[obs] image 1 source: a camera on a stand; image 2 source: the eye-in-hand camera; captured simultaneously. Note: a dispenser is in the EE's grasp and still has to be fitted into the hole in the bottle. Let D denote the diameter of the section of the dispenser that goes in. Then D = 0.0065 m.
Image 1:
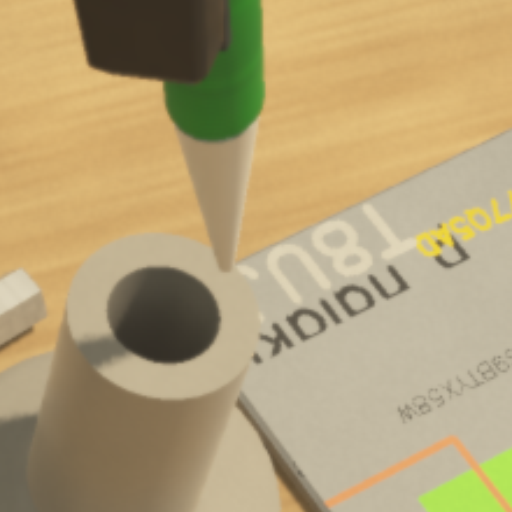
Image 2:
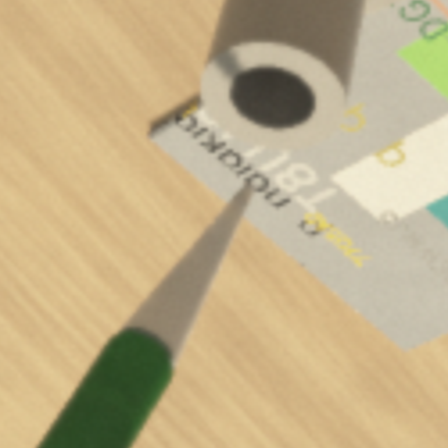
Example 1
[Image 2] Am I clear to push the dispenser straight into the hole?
No. Swing the dispenser's tail end 12° right and 8° away from the camera, pivoting on its tip. Shift the dispenser 4 mm toward the camera. Then push it straight in.
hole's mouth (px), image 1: (163, 314)
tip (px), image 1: (226, 265)
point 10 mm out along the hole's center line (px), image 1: (183, 250)
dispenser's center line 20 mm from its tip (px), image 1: (218, 155)
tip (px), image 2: (249, 187)
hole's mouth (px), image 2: (272, 97)
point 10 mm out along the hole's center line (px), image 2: (257, 161)
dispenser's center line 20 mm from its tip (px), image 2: (177, 300)
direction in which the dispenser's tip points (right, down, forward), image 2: [0.42, -0.43, 0.80]
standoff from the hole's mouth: 11 mm
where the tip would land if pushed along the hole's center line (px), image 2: (265, 120)
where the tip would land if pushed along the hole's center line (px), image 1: (203, 332)
